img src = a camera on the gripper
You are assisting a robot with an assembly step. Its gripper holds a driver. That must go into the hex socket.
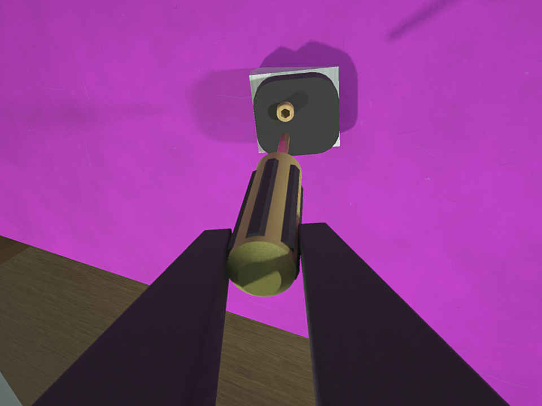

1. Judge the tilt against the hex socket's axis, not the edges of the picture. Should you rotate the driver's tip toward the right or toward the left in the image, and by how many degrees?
Toward the left, 3°
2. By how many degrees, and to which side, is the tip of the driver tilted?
3° to the right
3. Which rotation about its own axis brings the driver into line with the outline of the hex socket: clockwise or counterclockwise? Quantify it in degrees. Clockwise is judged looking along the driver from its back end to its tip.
Unclear from this view: probably between 8° clockwise and 20° counterclockwise. I'd look again from closer, or from another side.
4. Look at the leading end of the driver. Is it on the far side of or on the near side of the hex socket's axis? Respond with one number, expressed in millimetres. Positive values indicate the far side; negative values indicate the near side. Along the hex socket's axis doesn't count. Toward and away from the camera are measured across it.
2
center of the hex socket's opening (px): [285, 113]
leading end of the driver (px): [285, 136]
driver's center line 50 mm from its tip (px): [275, 194]
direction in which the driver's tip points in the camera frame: [0.09, -0.48, 0.87]
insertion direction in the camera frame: [0.03, -0.48, 0.88]
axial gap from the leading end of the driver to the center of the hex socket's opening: 27 mm
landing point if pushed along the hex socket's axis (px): [285, 116]
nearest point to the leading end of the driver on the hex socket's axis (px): [285, 132]
